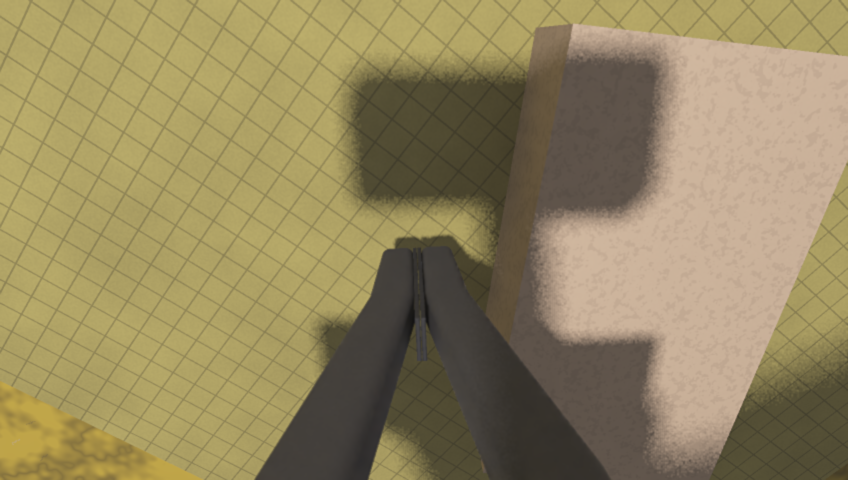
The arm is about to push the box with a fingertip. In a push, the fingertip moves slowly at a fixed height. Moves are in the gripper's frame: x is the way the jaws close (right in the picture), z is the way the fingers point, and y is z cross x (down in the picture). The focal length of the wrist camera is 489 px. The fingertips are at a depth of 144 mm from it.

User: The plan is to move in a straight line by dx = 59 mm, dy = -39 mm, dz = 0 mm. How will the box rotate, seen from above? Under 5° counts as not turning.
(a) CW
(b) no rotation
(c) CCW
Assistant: a

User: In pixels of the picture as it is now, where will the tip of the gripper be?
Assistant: (631, 120)

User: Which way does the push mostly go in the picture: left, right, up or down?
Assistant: right

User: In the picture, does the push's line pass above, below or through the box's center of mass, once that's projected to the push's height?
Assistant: Above it
